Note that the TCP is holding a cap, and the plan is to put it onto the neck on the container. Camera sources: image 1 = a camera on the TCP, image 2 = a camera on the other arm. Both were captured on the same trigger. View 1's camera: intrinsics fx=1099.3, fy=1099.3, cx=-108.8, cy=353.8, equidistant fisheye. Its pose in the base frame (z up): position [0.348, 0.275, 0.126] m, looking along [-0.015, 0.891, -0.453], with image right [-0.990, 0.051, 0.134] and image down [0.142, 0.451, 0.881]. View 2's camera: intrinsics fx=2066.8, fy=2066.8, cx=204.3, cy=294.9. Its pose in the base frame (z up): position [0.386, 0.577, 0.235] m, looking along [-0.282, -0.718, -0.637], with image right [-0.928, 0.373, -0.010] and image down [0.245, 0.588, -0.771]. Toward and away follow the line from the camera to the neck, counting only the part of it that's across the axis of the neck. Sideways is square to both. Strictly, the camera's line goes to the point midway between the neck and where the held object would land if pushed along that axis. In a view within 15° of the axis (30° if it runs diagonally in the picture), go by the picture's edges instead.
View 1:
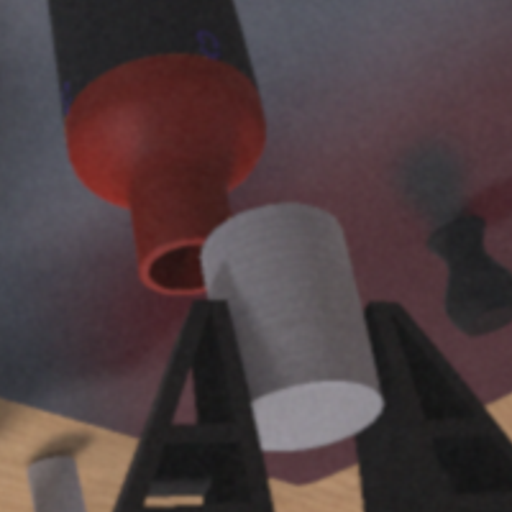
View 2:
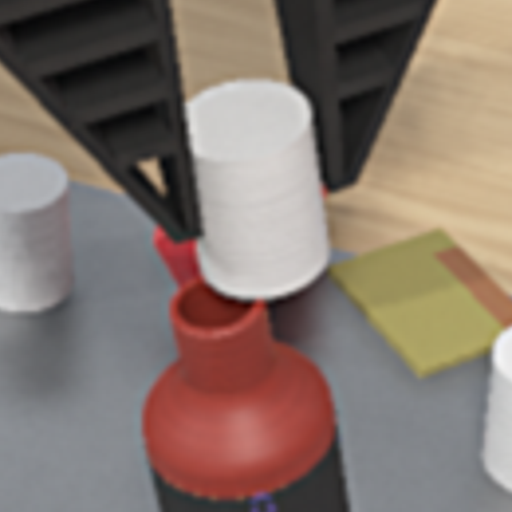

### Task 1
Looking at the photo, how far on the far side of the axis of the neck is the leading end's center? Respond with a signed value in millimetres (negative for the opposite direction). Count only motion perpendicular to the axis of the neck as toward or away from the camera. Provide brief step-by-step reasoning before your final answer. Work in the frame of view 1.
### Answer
View 1: leading end at (271, 245), neck at (190, 268)
View 2: leading end at (265, 256), neck at (216, 302)
Let g be the gap along the axis, d the offset away from view 1's camera, and s the offset to the right in view 1
s ≈ 10.1 mm
In view 1 it looks -1.1 mm out along the axis: 0.85 g + 0.53 d - 0.02 s = -1.1
In view 2 it looks 4.7 mm out along the axis: 0.76 g - 0.54 d + 0.35 s = 4.7
Solving: g = 0.2 mm, d = -1.9 mm
So: -1.9
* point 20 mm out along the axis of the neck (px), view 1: (213, 419)
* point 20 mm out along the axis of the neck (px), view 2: (193, 180)
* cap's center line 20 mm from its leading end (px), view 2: (244, 135)
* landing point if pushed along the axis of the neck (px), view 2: (265, 257)
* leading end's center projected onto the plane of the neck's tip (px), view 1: (271, 244)
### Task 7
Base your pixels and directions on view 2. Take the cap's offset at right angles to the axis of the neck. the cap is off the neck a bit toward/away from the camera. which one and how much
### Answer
away, 7.3 mm
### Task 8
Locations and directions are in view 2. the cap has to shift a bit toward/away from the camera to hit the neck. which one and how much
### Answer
toward, 7.3 mm
